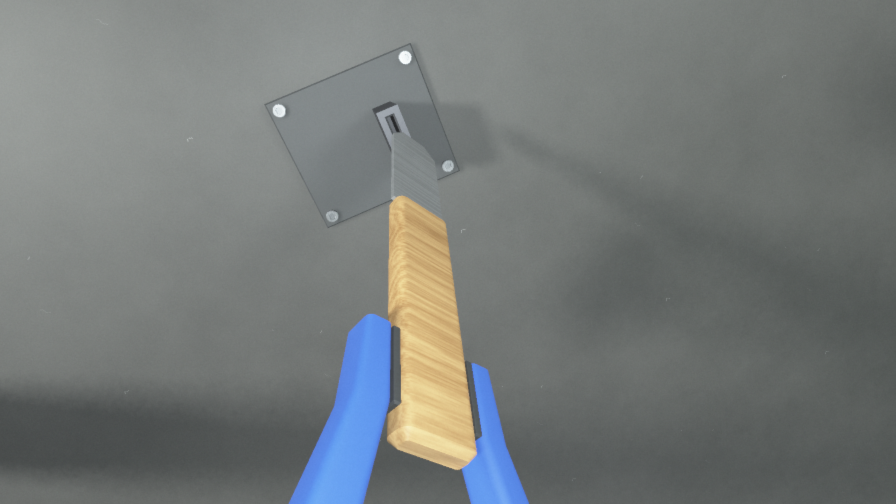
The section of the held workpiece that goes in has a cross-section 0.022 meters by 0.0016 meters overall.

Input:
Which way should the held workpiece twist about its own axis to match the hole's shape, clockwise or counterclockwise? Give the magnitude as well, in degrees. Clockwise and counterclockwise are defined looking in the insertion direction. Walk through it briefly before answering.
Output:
Across its tip, its midline runs from x=402, y=132 to x=423, y=147
Matched to the hole, that would run from x=408, y=129 to x=417, y=151
So it's rolled about 31° counterclockwise
Answer: Clockwise, 31°
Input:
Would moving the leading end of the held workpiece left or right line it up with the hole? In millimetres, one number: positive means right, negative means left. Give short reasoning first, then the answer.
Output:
Tip at x=413, y=140, hole at x=400, y=141
Gap along the axis ≈ 5.9 mm
Pushed straight in, it lands at x=411, y=139
Its miss has a component of 10.9 px right
Scale that way ≈ 2.24 px/mm
Offset = 10.9 / 2.24 = 4.9 mm
Answer: -4.9
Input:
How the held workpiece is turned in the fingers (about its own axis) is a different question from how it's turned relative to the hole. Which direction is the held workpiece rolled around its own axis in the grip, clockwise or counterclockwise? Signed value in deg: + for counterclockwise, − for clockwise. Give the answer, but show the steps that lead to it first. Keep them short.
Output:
Across its tip, its midline runs from x=402, y=132 to x=423, y=147
Square in the fingers, that would run from x=402, y=132 to x=423, y=147
So it's rolled about 0°
Answer: 0
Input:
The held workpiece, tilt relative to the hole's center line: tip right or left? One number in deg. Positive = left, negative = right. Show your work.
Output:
Tip at x=413, y=140
50 mm back along its center line: x=417, y=205
If it were straight, that would be at x=430, y=155
The difference has a component of 12.5 px left
At about 2.84 px/mm, that's 12.5 / 2.84 = 4.4 mm
Its tail end leans asin(4.4 / 50) = 5° that way, so its tip points right
Answer: -5
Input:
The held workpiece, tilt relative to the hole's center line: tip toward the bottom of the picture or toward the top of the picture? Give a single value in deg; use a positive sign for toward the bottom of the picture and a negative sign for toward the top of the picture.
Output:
-21
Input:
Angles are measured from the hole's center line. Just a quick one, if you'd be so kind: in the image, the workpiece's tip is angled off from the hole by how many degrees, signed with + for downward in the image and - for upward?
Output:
-21°
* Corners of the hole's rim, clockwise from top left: x=387, y=118, x=393, y=115, x=413, y=164, x=408, y=167
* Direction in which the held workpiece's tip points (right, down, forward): [-0.08, -0.63, 0.77]
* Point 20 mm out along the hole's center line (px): x=405, y=147
